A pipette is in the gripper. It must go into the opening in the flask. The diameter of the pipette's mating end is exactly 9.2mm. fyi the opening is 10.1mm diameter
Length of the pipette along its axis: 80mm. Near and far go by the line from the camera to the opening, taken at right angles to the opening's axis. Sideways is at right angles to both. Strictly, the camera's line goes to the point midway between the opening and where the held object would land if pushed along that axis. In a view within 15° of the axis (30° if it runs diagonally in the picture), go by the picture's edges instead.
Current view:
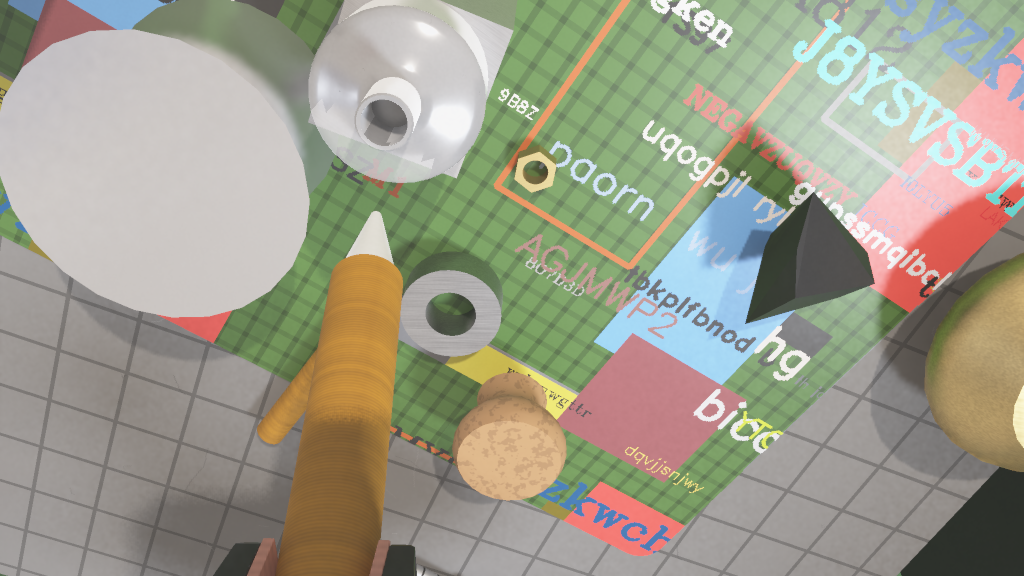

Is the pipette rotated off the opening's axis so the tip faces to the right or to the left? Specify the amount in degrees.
Left, 9 degrees
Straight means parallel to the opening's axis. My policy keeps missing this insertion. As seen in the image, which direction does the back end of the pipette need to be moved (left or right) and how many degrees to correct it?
Left, 9 degrees
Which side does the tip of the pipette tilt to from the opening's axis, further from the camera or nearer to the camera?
Nearer
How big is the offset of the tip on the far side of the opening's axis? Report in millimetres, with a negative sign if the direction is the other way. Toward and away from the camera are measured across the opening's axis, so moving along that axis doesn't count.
3.2
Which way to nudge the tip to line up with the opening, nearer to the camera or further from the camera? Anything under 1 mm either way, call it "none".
Nearer
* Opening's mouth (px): [383, 123]
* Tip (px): [376, 215]
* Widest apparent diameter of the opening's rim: 48 px
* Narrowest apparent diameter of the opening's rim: 45 px
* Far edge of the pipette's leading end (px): [374, 219]
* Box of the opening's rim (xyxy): [360, 99, 407, 146]
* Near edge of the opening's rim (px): [393, 102]
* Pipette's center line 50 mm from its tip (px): [344, 448]
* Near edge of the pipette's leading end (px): [378, 211]
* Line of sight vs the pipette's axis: 37 degrees
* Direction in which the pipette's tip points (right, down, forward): [-0.04, -0.66, 0.75]
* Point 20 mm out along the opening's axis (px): [370, 148]
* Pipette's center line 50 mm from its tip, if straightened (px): [317, 359]
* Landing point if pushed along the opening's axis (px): [403, 148]
